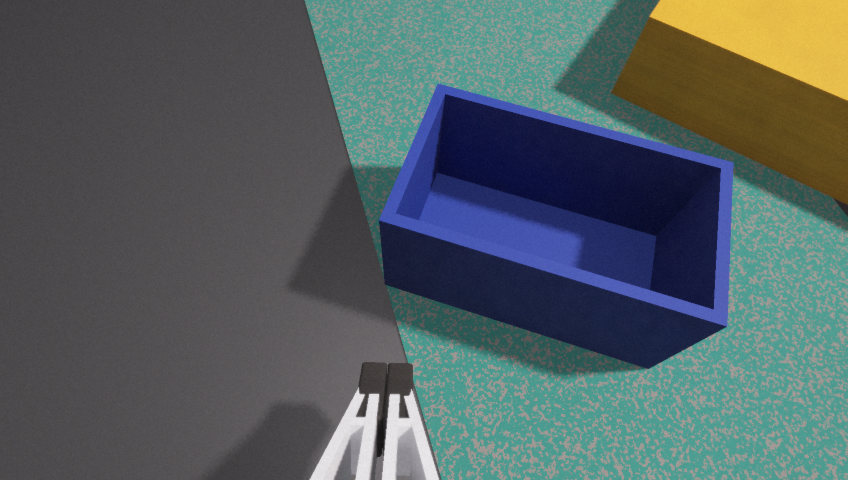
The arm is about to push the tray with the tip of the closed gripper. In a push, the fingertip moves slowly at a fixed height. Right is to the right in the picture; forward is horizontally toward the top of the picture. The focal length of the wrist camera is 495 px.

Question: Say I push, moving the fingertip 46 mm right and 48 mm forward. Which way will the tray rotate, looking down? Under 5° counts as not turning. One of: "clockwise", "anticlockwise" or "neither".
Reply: neither
